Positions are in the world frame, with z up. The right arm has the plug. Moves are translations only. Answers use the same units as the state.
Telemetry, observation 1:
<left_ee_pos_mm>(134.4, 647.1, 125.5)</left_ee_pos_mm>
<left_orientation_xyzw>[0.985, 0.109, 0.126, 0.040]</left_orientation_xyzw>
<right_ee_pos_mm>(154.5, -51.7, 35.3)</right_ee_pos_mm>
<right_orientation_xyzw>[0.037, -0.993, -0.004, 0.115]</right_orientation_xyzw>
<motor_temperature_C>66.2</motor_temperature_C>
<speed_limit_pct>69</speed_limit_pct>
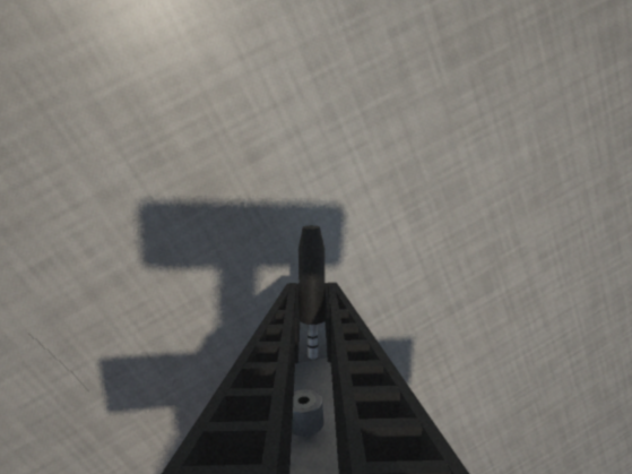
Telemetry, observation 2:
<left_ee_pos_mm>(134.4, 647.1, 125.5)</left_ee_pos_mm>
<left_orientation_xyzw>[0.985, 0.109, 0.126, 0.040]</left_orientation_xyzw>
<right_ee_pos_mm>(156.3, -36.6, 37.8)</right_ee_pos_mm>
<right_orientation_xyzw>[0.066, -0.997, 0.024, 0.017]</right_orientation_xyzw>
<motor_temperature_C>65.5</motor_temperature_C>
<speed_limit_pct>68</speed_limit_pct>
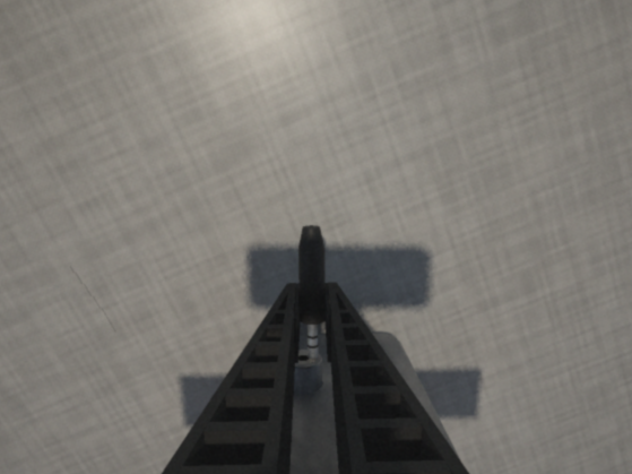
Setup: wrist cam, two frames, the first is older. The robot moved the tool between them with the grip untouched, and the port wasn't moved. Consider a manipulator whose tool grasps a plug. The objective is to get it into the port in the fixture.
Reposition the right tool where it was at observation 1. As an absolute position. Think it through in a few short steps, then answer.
Now at (156.3, -36.6, 37.8)
Move by (-1.8, -15.1, -2.5)
x: 156.3 - 1.8 = 154.5
y: -36.6 - 15.1 = -51.7
z: 37.8 - 2.5 = 35.3
So: (154.5, -51.7, 35.3)

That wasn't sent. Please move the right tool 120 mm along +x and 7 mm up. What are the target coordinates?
(276.3, -36.6, 44.8)
